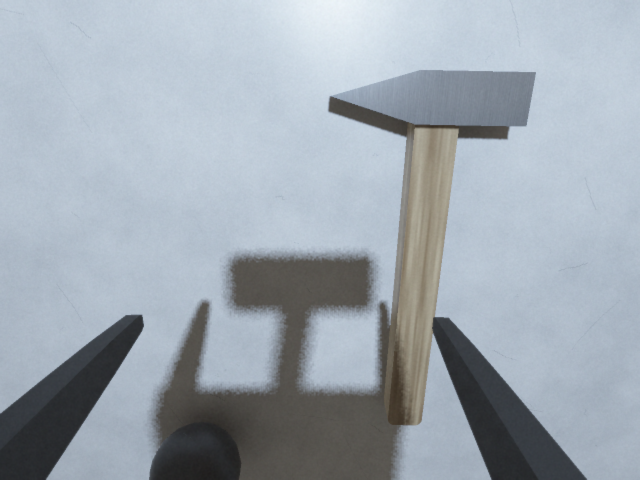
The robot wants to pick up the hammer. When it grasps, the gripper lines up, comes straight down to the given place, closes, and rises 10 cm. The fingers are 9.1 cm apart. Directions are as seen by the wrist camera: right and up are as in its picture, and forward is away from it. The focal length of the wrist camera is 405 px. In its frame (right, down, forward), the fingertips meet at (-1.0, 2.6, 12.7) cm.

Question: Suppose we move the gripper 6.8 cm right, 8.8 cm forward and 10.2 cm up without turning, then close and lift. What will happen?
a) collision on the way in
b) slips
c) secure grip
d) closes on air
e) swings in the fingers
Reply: a

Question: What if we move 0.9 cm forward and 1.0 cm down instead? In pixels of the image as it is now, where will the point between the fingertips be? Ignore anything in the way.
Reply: (290, 345)

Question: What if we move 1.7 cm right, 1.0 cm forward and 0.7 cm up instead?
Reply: (340, 296)
